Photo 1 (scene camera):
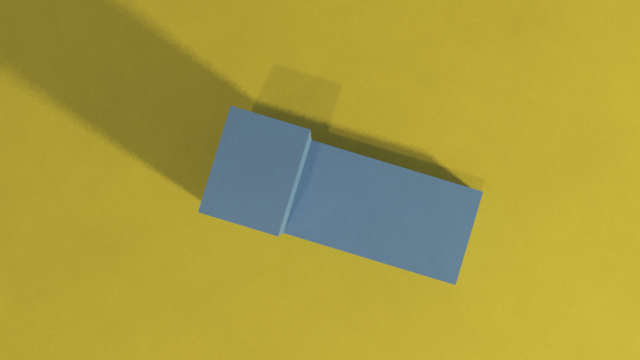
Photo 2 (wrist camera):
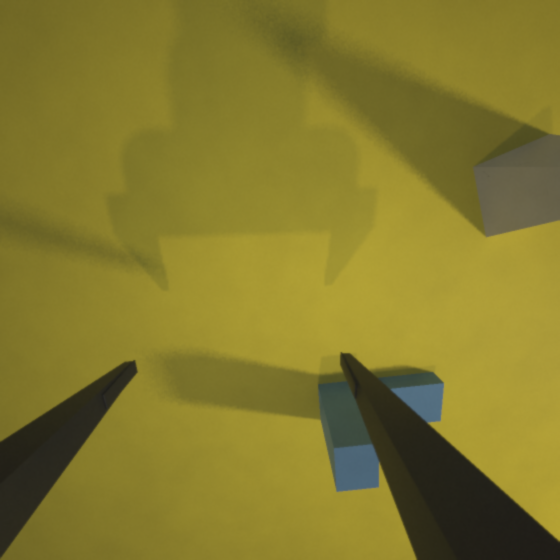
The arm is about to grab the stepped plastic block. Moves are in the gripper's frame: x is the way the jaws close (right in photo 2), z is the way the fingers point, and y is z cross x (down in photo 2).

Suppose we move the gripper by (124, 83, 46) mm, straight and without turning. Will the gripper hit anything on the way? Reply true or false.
true

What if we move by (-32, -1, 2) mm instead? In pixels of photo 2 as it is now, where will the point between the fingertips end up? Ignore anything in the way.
(170, 359)

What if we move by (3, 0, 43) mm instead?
(253, 320)

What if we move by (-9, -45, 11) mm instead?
(214, 262)

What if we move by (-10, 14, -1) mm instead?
(220, 391)
